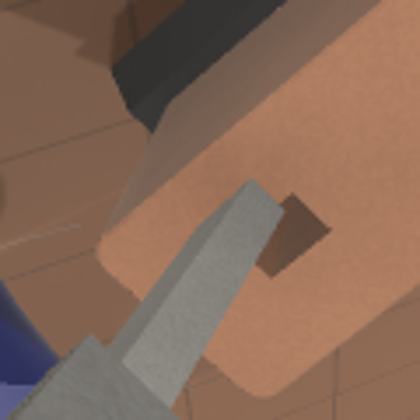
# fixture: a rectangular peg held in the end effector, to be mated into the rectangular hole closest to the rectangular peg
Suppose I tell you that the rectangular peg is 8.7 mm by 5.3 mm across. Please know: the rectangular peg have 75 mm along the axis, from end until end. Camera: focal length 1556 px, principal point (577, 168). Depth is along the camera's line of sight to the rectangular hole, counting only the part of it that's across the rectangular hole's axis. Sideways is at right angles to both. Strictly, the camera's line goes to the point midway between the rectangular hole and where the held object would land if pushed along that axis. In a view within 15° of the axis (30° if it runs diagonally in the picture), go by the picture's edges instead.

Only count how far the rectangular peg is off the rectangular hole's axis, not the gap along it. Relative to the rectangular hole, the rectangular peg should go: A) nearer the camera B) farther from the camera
B
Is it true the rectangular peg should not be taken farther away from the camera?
No
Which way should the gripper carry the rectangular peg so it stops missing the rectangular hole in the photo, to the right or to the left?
It should carry it to the right.
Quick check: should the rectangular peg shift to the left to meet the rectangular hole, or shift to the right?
It should shift to the right.
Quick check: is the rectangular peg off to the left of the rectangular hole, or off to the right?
It's off to the left.
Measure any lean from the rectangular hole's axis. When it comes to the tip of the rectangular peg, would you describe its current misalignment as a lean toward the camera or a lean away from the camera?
Away
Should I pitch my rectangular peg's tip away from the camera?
No.
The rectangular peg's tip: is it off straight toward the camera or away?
Away, by 10.1°.
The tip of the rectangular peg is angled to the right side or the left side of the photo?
It is angled to the right side.
